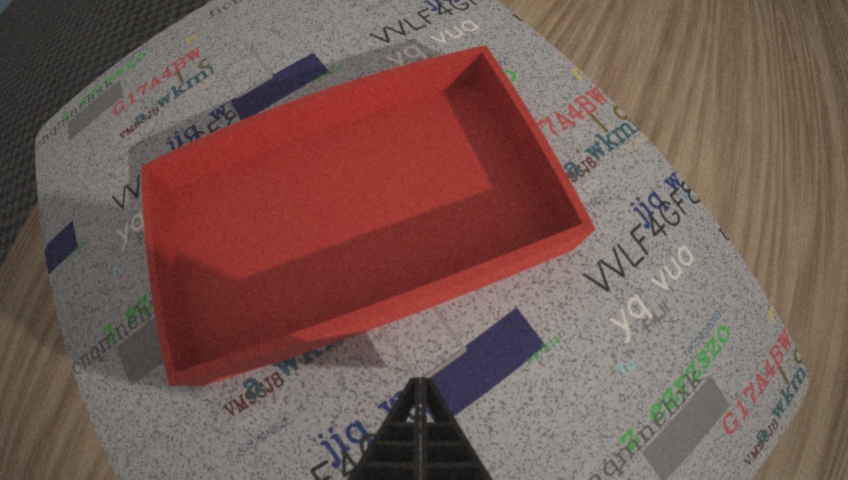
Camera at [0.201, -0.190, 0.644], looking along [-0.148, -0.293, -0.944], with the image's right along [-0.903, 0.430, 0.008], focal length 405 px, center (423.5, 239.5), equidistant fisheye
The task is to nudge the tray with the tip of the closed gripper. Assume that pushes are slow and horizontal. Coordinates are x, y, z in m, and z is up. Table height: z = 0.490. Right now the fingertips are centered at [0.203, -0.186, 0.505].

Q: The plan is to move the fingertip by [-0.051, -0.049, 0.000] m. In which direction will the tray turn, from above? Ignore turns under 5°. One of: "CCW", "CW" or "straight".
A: CCW

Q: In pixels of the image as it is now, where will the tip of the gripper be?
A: [487, 208]

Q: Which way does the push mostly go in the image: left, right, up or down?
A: up

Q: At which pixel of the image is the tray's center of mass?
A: [345, 208]

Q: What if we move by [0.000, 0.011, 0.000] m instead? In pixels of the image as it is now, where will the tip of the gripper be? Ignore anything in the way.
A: [434, 417]

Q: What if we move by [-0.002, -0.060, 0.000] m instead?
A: [356, 235]

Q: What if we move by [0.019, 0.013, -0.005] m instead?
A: [388, 443]
